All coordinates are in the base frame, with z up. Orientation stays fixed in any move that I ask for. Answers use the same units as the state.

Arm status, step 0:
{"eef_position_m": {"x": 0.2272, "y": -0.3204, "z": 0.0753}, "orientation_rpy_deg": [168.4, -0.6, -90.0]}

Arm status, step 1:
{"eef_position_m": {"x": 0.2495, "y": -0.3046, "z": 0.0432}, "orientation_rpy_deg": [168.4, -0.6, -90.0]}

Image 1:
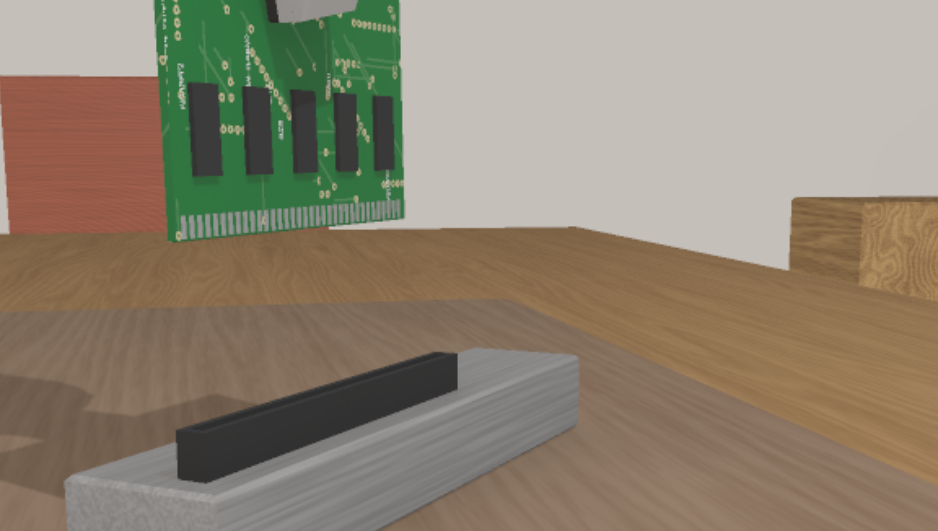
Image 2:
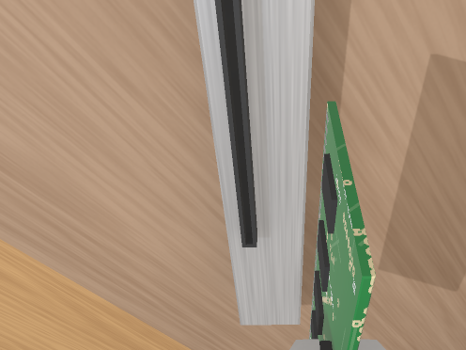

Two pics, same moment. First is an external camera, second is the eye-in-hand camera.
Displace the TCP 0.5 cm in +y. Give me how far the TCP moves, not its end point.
{"x": 0.0000, "y": 0.0050, "z": 0.0000}
